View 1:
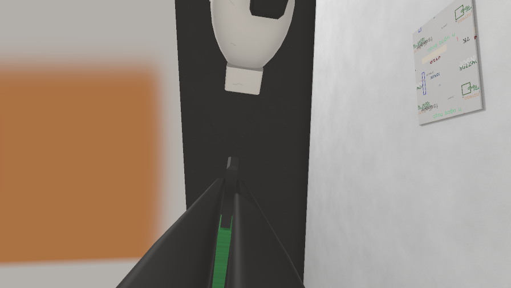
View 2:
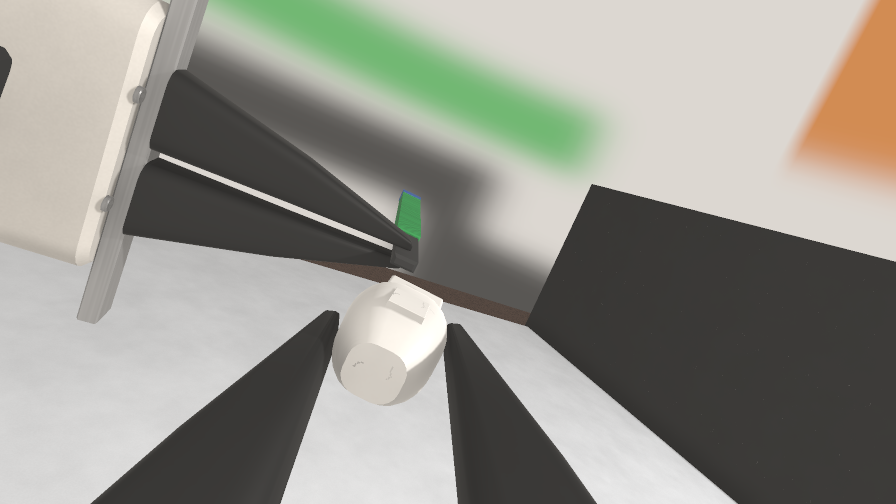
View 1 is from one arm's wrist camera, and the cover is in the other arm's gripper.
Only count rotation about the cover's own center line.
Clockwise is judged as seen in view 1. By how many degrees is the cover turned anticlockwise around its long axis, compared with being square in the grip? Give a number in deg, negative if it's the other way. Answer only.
-18
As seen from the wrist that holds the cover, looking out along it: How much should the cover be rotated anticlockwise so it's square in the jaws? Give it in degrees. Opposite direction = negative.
18
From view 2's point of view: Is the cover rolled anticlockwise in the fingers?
No
